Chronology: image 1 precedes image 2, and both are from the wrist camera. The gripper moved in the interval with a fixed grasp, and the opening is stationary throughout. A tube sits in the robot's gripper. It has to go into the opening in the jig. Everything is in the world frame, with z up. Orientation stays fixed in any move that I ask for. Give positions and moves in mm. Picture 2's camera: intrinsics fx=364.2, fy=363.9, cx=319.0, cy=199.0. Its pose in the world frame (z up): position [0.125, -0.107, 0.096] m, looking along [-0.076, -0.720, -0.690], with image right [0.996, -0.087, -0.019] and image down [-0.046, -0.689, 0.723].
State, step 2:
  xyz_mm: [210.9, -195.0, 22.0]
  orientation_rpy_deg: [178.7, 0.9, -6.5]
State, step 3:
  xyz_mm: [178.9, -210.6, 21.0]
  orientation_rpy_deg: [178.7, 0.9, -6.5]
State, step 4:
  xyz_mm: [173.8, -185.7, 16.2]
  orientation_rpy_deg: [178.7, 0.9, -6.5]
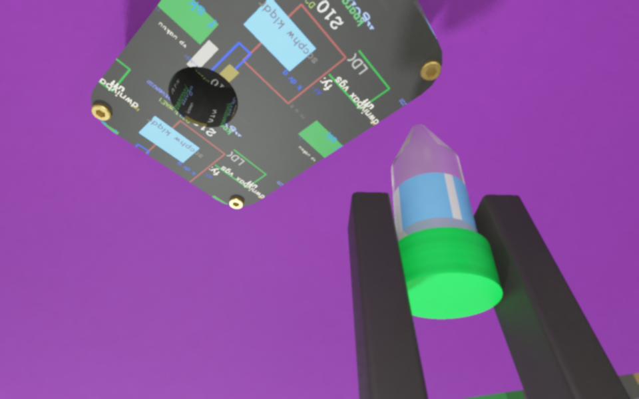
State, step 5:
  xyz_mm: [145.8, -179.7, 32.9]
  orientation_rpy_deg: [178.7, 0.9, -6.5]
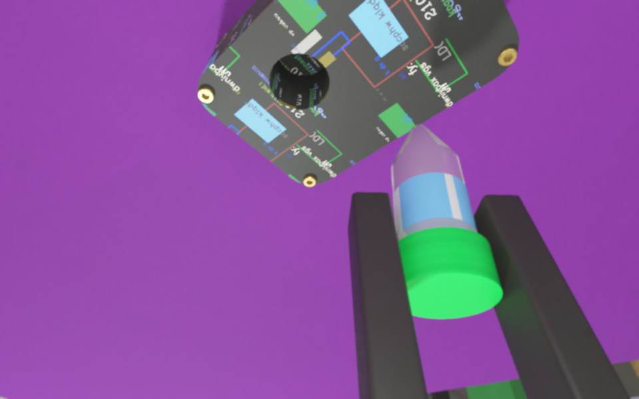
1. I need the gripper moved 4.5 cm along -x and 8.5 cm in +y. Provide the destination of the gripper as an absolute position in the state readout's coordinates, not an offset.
[100.8, -94.7, 32.9]

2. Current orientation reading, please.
[178.7, 0.9, -6.5]

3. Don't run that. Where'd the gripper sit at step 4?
[173.8, -185.7, 16.2]

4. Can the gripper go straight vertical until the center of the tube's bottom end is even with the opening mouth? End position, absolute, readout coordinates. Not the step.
[145.8, -179.7, 15.1]
